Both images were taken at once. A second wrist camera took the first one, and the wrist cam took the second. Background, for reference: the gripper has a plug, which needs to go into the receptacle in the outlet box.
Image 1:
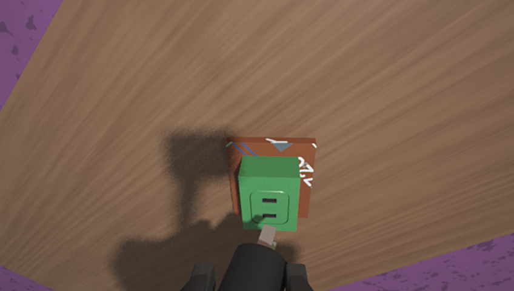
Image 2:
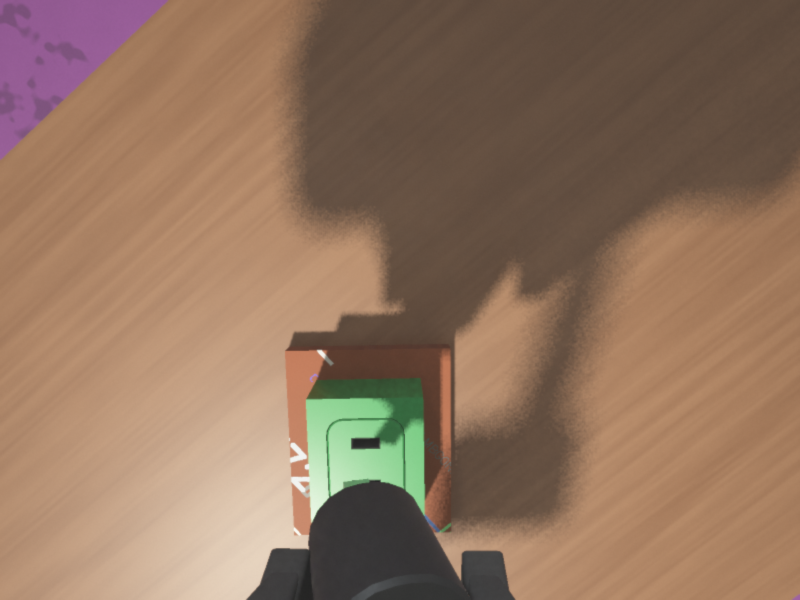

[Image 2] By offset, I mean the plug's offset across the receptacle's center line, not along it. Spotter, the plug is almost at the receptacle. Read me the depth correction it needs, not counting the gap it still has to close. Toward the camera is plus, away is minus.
+2.3 mm
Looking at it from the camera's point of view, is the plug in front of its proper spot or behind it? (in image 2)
behind
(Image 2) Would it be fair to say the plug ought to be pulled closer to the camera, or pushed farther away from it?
pulled
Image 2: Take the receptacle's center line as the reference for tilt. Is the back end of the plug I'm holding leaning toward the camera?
Yes.
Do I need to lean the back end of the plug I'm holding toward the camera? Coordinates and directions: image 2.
No.
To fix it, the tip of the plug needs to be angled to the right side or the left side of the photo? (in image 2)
It needs to be angled to the right side.
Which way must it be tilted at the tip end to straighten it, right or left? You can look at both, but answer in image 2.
right
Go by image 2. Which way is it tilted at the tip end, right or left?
left
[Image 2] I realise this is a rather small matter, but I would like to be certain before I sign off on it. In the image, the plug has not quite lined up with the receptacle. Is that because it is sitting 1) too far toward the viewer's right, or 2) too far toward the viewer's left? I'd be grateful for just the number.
2
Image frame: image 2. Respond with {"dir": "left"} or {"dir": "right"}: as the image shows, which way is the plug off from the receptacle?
{"dir": "left"}
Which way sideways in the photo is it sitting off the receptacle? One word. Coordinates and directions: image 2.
left
